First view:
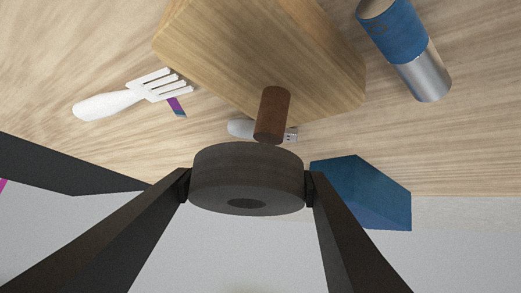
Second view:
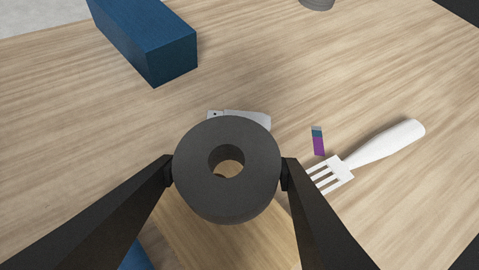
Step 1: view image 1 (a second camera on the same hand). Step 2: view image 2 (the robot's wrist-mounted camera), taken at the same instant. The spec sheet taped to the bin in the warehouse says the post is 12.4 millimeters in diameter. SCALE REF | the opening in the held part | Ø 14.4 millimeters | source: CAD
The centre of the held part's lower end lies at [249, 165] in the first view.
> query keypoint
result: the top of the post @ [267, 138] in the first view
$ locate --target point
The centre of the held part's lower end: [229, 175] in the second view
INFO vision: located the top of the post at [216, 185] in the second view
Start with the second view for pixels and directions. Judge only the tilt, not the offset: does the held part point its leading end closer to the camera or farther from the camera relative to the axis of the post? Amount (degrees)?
Farther, 4°
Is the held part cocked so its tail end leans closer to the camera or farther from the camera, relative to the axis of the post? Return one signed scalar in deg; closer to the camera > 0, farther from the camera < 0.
4
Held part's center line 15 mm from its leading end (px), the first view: [246, 203]
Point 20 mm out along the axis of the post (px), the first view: [258, 186]
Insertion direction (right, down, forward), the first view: [0.18, -0.91, 0.38]
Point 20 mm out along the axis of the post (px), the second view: [217, 166]
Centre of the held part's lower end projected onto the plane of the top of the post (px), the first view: [255, 137]
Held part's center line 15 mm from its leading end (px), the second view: [226, 160]
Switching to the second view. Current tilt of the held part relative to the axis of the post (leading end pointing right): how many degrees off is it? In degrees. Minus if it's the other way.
8
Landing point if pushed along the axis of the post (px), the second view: [227, 185]
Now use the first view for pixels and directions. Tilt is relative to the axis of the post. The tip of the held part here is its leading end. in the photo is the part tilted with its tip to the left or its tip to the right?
left
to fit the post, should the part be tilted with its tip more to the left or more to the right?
right
